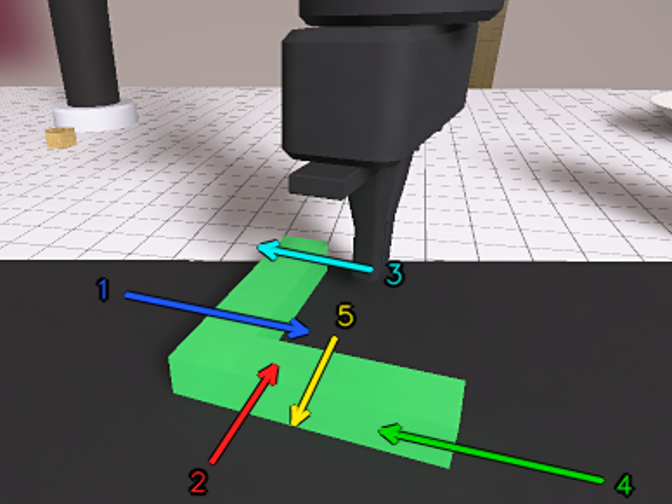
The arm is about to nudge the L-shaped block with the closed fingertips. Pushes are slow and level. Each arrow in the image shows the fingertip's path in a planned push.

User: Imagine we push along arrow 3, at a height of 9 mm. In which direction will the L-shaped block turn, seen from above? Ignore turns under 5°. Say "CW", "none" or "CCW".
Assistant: CCW
